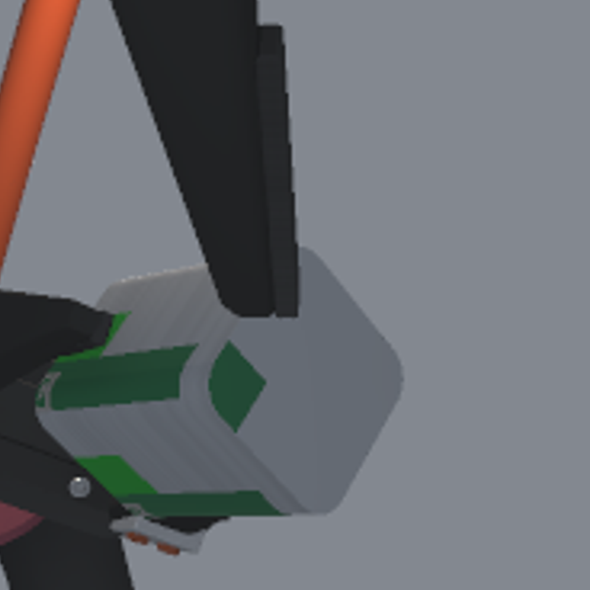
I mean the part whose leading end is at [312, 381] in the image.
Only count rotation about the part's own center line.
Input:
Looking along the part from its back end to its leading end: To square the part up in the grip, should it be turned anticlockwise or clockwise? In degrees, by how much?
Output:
clockwise, 18 degrees
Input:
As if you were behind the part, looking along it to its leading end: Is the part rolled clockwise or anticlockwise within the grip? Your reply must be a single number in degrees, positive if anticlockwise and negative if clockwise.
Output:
18
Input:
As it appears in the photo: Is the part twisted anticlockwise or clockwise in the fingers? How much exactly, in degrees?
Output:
clockwise, 18 degrees
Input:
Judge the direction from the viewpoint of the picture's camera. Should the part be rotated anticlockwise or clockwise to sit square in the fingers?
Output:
anticlockwise
